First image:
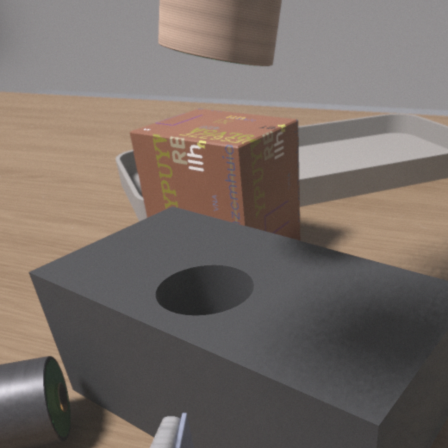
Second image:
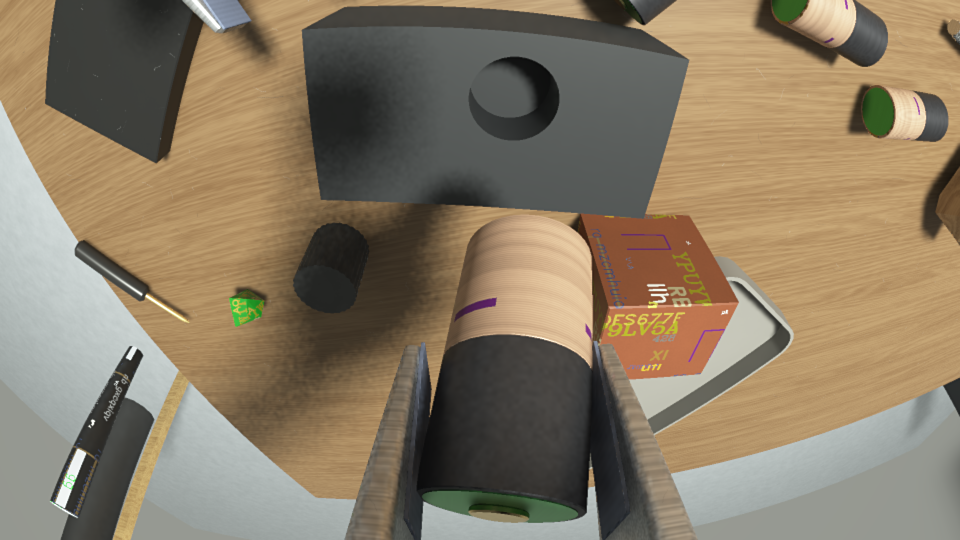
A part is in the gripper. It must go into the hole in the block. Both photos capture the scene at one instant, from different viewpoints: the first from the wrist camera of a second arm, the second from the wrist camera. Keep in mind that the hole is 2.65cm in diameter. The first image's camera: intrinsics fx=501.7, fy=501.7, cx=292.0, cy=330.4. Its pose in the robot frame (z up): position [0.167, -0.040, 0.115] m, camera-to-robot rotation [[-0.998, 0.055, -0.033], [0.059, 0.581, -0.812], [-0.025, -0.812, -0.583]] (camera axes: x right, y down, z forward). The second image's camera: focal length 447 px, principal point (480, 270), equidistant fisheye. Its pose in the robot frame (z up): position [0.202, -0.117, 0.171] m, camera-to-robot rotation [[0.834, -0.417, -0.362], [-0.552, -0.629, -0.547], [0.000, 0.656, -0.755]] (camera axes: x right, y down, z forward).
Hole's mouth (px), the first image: (205, 288)
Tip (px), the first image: (216, 55)
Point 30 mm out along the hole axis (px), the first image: (189, 178)
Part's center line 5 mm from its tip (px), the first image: (219, 30)
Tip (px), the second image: (528, 259)
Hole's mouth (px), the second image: (514, 99)
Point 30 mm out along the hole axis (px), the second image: (523, 142)
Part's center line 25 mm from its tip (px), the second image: (517, 367)
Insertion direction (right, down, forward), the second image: [0.00, -0.66, 0.75]
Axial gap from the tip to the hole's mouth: 53.8 mm
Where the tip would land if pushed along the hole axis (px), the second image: (512, 147)
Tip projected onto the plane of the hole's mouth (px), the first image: (237, 264)
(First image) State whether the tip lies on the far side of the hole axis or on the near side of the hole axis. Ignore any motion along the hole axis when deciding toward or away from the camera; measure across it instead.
Far side
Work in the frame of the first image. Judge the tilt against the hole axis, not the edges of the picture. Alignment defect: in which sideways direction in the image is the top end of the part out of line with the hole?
Right
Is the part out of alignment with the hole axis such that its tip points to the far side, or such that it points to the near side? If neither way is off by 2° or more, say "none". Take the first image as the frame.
none
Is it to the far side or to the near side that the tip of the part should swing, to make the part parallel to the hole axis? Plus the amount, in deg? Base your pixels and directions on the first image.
Far side, 1°
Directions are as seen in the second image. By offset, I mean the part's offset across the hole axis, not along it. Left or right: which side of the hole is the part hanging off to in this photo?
left
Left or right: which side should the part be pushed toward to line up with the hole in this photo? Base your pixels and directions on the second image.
right
